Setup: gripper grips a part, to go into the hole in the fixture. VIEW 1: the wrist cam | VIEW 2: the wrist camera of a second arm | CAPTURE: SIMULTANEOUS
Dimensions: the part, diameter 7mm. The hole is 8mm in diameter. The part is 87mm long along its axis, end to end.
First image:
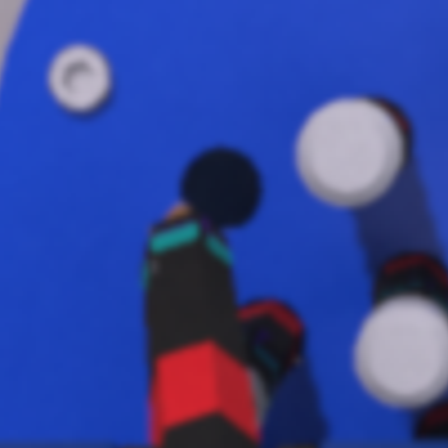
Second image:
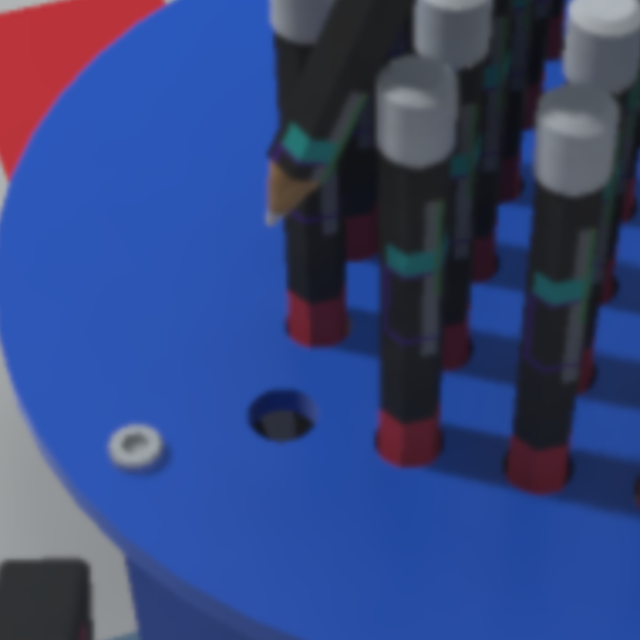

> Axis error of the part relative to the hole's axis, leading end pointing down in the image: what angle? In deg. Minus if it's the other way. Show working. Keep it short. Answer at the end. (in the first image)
Leading end at (179, 207)
30 mm back along its center line: (196, 371)
If it were straight, that would be at (124, 230)
The difference has a component of 142.6 px down in the image
At about 15.12 px/mm, that's 142.6 / 15.12 = 9.4 mm
Its tail end leans asin(9.4 / 30) = 18° that way, so its leading end points up in the image
So: -18
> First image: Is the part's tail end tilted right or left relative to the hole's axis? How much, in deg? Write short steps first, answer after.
Leading end at (179, 207)
30 mm back along its center line: (196, 371)
If it were straight, that would be at (124, 230)
The difference has a component of 69.9 px right
At about 14.77 px/mm, that's 69.9 / 14.77 = 4.7 mm
Its tail end leans asin(4.7 / 30) = 9° that way, so its leading end points left
So: right, 9°
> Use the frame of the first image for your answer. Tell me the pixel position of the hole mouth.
(221, 190)
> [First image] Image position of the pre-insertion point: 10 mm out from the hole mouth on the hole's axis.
(209, 194)
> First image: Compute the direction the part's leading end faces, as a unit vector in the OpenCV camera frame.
[0.00, -0.58, 0.82]
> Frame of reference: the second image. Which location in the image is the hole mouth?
(282, 414)
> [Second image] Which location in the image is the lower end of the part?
(270, 223)
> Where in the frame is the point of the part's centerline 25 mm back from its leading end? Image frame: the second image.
(357, 35)
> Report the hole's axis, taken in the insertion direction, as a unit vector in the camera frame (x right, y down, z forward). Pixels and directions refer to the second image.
[-0.03, 0.63, 0.77]
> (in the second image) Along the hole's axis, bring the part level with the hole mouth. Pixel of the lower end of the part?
(282, 417)
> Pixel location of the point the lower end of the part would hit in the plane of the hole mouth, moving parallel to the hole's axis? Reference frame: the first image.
(217, 191)
